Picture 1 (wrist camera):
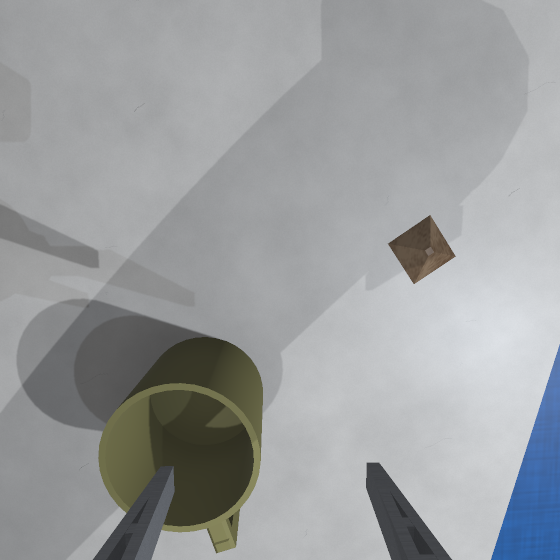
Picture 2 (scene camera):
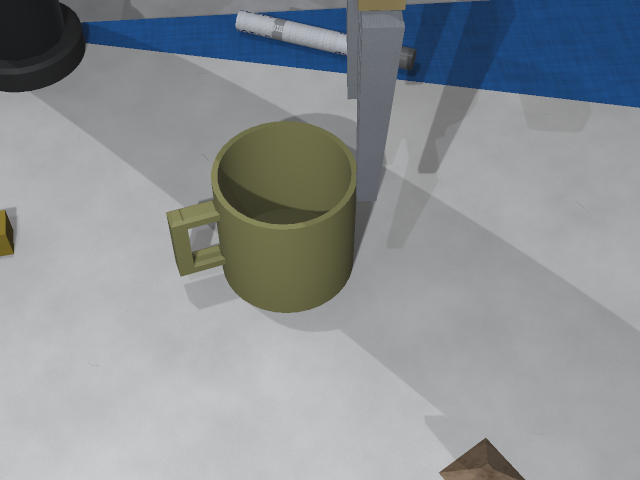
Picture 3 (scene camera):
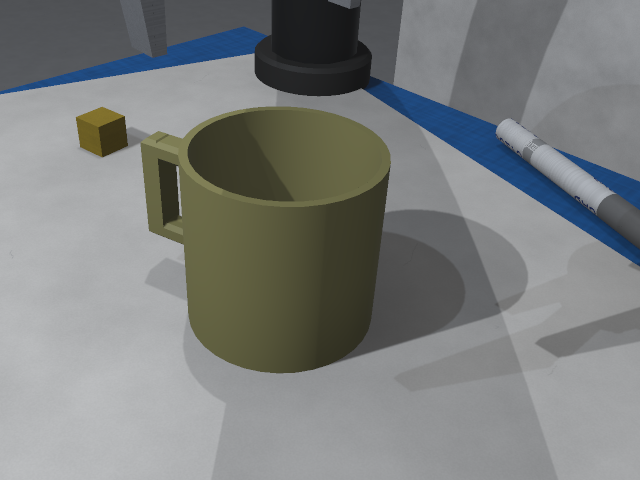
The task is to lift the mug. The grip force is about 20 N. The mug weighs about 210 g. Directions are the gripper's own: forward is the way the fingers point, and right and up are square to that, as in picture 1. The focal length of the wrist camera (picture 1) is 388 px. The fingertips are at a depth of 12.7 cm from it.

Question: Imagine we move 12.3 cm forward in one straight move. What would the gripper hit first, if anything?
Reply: The mug

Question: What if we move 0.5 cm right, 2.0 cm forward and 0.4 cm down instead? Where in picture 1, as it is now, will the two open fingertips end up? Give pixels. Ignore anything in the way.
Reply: (199, 453) and (365, 450)

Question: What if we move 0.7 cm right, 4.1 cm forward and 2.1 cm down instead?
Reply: (214, 460) and (357, 457)

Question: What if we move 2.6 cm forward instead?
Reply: (190, 435) and (349, 432)

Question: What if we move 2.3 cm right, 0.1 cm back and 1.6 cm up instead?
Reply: (242, 433) and (437, 430)
